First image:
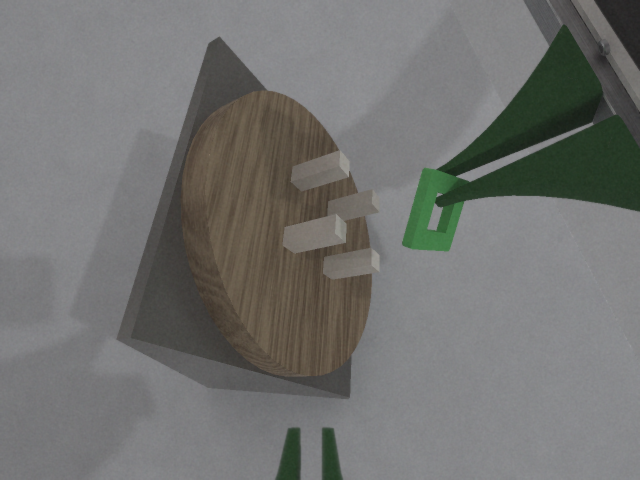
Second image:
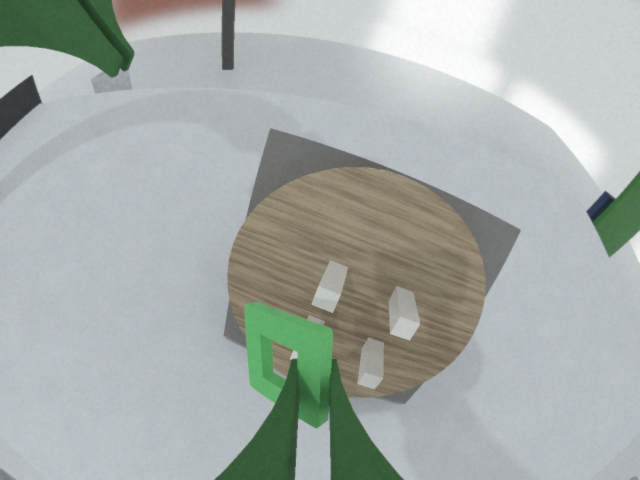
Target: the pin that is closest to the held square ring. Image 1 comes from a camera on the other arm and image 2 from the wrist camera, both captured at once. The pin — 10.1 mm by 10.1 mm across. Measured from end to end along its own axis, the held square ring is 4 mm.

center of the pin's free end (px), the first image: (341, 228)
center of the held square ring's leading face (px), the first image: (432, 211)
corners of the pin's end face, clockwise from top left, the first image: (336, 213), (346, 223), (345, 242), (335, 233)
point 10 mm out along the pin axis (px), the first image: (360, 223)
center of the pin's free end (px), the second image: (325, 299)
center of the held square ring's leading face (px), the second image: (289, 361)
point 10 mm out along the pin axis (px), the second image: (321, 312)
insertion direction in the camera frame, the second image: [0.20, -0.30, 0.93]
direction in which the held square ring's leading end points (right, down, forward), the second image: [0.64, -0.03, 0.77]
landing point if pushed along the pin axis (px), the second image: (320, 291)
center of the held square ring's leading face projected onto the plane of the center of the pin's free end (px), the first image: (337, 232)

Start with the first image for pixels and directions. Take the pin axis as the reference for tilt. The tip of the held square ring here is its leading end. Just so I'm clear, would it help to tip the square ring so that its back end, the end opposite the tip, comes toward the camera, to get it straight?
No

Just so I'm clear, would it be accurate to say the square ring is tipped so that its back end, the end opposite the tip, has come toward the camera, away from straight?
Yes

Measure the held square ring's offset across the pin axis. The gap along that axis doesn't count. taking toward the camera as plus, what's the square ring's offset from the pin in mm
+4.2 mm

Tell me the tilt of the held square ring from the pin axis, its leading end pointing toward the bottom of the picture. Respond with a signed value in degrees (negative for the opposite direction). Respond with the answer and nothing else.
-25

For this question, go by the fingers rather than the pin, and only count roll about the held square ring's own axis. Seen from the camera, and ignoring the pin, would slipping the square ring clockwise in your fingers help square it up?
No

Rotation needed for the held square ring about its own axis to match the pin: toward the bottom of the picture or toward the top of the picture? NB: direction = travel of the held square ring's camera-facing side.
up
